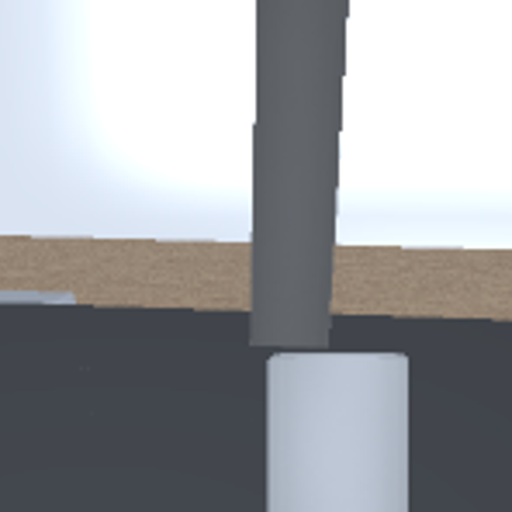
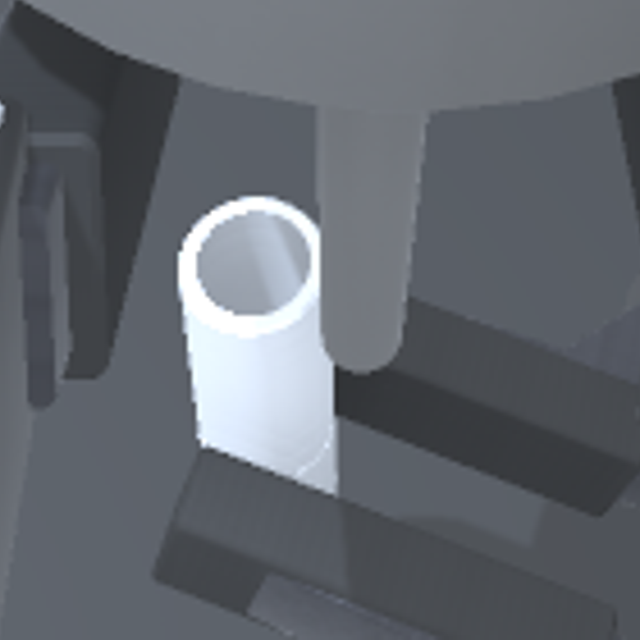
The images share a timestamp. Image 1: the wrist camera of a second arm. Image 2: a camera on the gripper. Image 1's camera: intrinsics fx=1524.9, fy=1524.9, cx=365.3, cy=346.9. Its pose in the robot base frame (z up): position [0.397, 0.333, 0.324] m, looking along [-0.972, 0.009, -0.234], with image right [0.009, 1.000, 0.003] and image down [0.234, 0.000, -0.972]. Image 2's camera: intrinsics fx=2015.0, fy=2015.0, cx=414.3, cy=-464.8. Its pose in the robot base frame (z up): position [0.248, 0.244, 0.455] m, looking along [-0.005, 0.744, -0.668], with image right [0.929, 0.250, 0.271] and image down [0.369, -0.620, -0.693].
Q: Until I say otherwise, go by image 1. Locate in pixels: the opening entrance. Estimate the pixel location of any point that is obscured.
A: (338, 354)
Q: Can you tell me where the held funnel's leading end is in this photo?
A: (289, 346)
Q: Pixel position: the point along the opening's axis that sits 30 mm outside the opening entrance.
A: (338, 38)
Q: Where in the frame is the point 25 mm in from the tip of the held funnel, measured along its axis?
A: (300, 59)
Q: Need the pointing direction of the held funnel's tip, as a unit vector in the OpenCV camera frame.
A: [-0.04, 1.00, -0.01]
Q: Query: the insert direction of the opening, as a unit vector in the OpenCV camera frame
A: [0.00, 1.00, -0.04]
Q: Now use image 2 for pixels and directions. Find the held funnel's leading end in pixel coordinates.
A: (361, 334)
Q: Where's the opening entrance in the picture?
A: (253, 262)
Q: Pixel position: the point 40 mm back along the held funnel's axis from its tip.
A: (376, 35)
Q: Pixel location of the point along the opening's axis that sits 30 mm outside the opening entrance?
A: (235, 55)
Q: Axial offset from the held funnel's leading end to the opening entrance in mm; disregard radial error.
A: 0.3 mm
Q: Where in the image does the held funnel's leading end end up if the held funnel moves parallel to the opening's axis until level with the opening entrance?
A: (361, 336)
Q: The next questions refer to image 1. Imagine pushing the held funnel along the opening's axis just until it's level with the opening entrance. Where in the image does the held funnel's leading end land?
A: (289, 350)
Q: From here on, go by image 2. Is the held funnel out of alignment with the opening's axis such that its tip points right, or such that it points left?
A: Left
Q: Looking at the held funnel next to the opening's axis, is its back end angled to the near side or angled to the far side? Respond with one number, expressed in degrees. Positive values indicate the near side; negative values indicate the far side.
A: -1
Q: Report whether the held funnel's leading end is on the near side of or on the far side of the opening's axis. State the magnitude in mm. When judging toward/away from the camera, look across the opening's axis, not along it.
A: Near side, 7.6 mm
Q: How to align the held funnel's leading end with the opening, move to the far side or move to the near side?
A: Far side
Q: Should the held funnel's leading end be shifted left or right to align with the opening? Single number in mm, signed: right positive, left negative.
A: -8.9
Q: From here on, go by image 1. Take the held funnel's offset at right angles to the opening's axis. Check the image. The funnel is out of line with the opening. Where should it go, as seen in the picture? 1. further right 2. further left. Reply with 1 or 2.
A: 1
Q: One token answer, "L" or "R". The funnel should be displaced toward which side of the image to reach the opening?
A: R
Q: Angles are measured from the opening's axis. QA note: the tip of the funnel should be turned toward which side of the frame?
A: Right
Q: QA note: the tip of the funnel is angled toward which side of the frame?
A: Left
